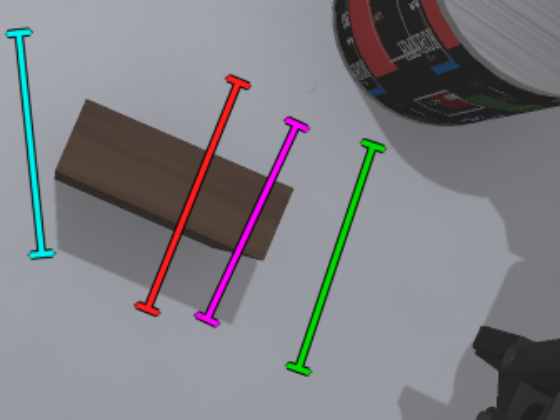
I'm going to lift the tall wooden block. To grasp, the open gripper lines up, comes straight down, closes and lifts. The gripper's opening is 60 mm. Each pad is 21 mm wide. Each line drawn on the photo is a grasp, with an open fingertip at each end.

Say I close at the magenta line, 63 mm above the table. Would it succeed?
Yes.
